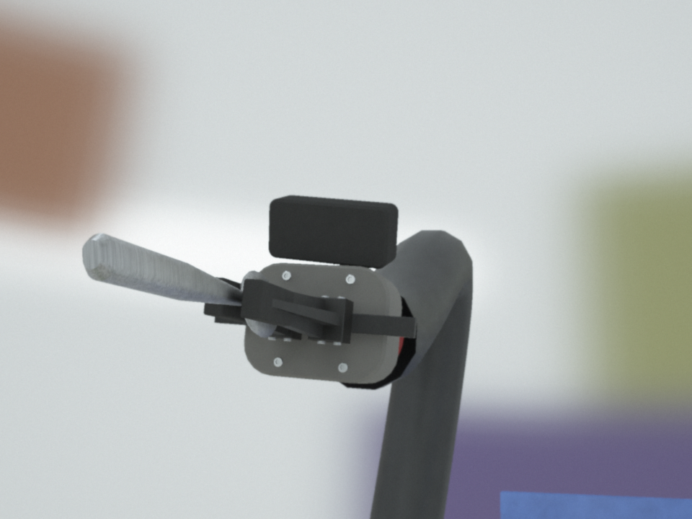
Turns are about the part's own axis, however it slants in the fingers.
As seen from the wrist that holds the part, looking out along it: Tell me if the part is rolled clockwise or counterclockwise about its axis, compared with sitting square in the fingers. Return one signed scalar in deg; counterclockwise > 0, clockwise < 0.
-11.9
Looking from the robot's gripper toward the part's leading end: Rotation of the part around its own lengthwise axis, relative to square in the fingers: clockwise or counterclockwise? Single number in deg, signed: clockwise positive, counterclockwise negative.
11.9
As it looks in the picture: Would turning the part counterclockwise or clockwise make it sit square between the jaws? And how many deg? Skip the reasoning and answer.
11.9° clockwise
